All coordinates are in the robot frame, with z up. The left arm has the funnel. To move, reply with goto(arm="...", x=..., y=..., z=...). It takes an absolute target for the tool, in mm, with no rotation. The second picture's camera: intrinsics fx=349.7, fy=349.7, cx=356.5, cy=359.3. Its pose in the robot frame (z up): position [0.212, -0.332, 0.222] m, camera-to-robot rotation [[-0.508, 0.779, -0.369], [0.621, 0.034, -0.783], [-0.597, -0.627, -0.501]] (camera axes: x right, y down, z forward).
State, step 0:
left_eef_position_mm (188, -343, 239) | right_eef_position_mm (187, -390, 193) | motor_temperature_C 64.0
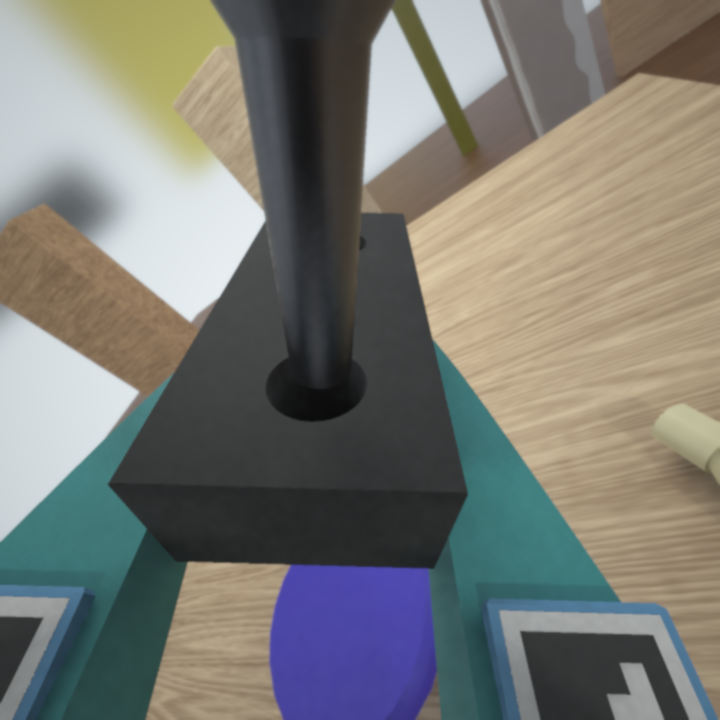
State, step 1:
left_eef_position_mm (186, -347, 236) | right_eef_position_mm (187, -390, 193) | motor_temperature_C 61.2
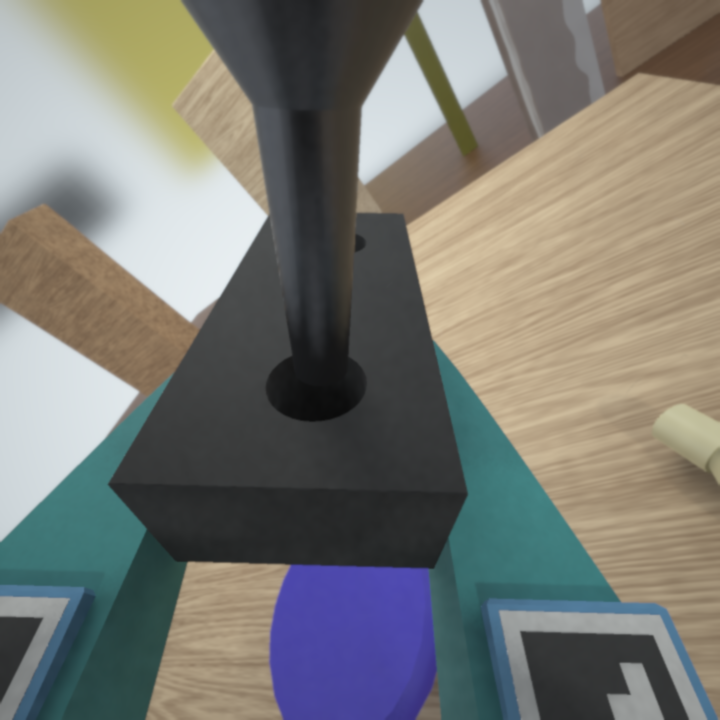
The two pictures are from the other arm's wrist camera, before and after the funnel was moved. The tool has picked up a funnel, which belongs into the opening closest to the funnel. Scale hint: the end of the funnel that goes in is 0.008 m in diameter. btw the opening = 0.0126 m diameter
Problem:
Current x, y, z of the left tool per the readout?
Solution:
(186, -347, 236)
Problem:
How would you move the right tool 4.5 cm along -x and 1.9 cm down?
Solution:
goto(arm="right", x=142, y=-390, z=174)
